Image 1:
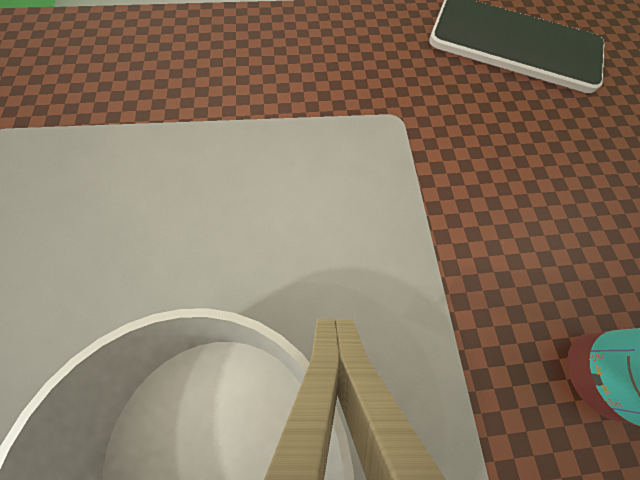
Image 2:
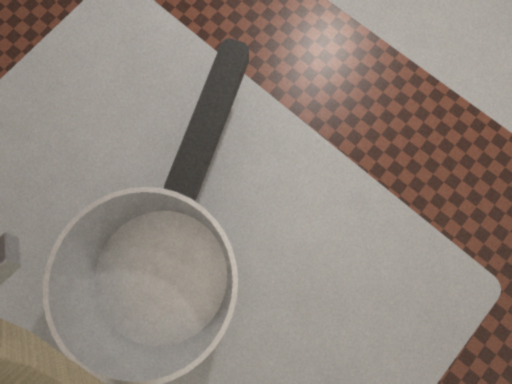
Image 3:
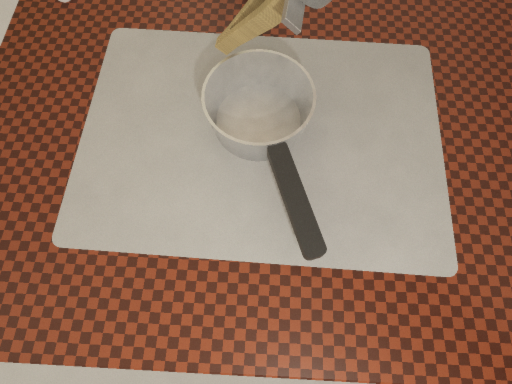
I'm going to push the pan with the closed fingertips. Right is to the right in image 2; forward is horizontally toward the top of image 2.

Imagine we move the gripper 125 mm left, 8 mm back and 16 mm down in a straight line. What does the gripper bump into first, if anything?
Nothing
